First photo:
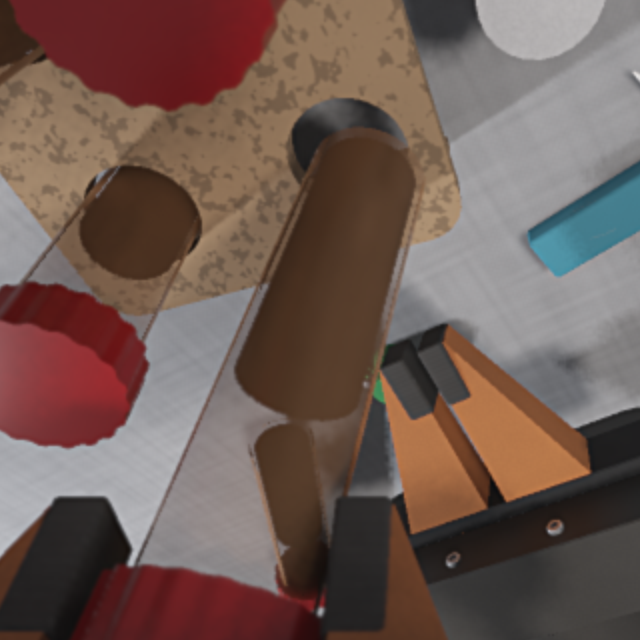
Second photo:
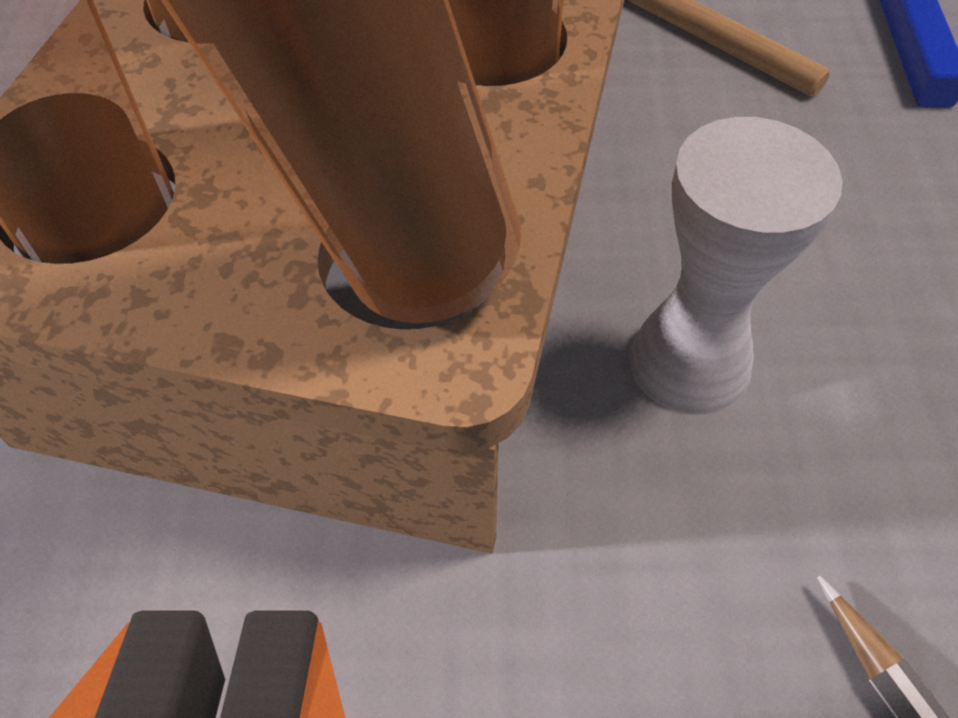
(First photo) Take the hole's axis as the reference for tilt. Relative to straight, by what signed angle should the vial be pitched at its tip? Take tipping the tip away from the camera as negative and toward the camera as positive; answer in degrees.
-12°
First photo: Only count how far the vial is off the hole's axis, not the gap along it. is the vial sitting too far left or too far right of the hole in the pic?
too far right
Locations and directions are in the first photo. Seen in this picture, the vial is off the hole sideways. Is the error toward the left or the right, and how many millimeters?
Toward the right, 5.7 mm
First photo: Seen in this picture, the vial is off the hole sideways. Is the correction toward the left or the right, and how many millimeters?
Toward the left, 5.7 mm
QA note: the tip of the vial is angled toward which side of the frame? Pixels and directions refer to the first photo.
Right
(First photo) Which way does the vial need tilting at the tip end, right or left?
Left
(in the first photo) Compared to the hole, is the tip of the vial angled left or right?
Right.
